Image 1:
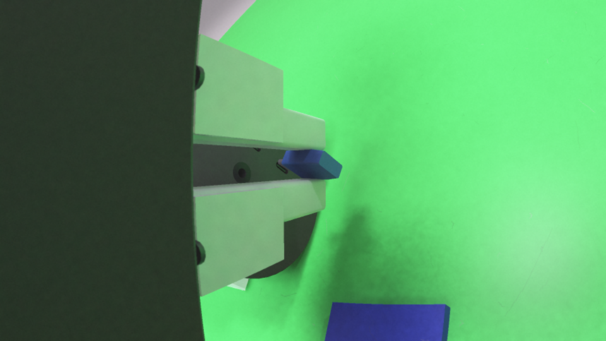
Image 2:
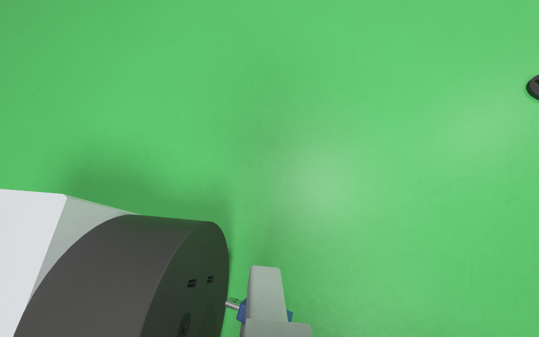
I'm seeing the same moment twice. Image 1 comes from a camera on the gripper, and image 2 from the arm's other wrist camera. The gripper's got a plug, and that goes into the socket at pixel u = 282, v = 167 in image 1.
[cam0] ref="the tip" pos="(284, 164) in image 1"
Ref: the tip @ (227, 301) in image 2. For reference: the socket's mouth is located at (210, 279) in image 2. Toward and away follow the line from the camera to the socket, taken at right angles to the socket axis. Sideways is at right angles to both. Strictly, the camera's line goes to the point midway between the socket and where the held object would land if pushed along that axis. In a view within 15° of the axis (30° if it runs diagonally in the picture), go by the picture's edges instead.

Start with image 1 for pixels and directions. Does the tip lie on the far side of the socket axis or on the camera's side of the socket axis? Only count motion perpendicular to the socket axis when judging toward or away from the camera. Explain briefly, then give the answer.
Image 1: tip at (284, 164), socket at (282, 167)
Image 2: tip at (227, 301), socket at (210, 279)
Let g be the gap along the axis, d the offset away from image 1's camera, and s the offset downward in image 1
s ≈ -1.2 mm
In image 1 it looks 1.1 mm out along the axis: 0.71 g + 0.7 d = 1.1
In image 2 it looks 7.5 mm across the axis (down is positive): -0.74 d + 0.67 s = 7.5
Solving: g = 12.6 mm, d = -11.2 mm
So: camera's side

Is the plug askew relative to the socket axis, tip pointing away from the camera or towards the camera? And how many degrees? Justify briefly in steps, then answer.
If it were straight, the plug would be seen about 46° from end-on
It's seen about 40° from end-on
Its rear end leans 46 - 40 = 6° towards the camera, so its tip points away from the camera
So: away, 6°

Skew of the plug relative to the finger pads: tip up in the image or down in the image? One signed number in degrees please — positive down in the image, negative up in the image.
0

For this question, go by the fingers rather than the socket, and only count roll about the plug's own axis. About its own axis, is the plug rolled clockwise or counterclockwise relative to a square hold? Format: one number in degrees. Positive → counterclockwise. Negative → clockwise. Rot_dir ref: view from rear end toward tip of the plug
-28
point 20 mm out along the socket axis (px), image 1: (312, 161)
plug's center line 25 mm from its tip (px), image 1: (325, 164)
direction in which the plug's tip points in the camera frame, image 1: [-0.68, -0.01, 0.73]
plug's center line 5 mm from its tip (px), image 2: (238, 305)
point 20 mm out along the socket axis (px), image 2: (250, 285)
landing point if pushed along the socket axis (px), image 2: (200, 297)
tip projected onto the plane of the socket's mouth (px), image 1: (265, 168)

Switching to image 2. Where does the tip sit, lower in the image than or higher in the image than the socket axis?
lower

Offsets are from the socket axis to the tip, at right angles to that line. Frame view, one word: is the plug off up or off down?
down
